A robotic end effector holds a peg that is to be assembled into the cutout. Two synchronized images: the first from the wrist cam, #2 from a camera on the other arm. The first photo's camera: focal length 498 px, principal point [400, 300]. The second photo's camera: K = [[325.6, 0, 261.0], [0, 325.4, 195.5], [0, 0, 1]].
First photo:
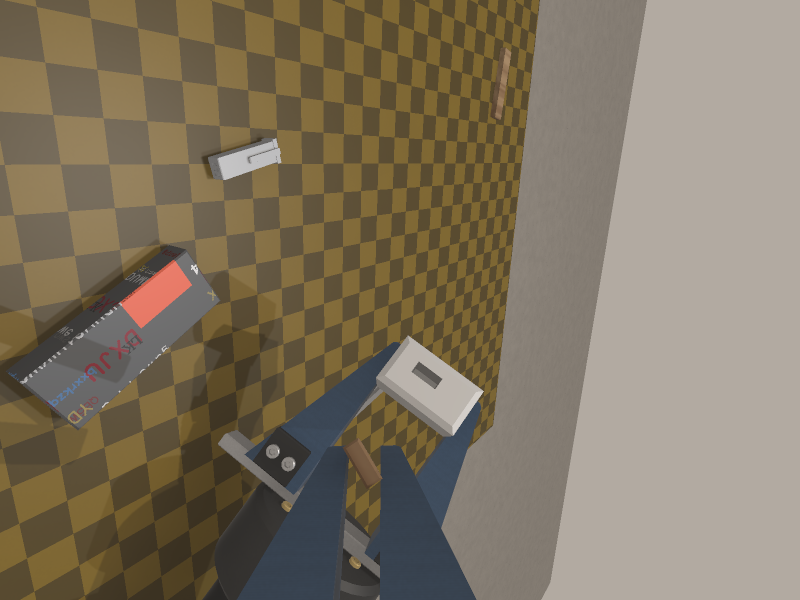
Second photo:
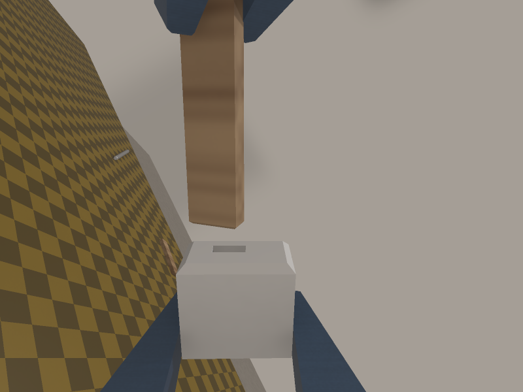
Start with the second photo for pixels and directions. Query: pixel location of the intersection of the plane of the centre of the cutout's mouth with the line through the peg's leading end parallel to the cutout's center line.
[219, 323]
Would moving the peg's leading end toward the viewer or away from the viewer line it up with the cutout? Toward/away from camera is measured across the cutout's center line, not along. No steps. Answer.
Away
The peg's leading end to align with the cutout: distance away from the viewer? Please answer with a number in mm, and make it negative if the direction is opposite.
36.3
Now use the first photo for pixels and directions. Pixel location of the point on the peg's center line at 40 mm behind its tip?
[363, 462]
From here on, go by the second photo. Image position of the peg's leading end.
[216, 223]
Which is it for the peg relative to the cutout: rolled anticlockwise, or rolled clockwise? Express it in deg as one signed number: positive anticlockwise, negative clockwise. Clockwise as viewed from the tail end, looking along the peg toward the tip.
-21
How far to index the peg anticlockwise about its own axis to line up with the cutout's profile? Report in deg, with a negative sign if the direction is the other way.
21
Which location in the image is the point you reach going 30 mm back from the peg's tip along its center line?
[212, 61]
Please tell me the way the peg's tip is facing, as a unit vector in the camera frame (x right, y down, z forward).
[-0.01, 0.97, 0.26]
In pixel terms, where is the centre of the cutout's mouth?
[229, 248]
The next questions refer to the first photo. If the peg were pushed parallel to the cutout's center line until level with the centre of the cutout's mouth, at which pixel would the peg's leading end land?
[367, 458]
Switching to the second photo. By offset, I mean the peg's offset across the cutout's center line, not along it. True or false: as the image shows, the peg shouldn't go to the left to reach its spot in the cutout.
True
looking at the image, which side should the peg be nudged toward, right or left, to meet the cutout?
right
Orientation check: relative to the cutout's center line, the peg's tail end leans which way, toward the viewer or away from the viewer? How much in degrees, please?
Away, 2°
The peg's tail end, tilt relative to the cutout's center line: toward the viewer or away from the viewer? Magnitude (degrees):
Away, 2°
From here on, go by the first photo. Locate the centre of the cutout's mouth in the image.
[426, 375]
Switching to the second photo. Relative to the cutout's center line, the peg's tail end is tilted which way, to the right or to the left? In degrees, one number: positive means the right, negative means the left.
0
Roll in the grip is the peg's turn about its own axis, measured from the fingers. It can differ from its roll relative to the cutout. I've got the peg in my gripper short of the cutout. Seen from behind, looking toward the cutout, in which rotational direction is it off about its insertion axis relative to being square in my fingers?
Counter-clockwise
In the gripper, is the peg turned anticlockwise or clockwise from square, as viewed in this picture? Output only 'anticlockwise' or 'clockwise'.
anticlockwise
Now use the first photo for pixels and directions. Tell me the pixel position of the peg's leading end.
[365, 461]
